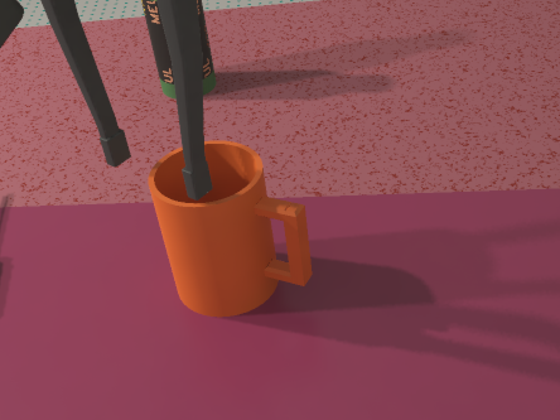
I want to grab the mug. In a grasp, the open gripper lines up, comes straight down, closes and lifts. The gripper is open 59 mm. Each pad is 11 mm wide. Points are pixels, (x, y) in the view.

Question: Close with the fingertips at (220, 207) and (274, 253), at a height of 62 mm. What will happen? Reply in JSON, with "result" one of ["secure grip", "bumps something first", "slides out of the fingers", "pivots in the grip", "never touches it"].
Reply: {"result": "secure grip"}
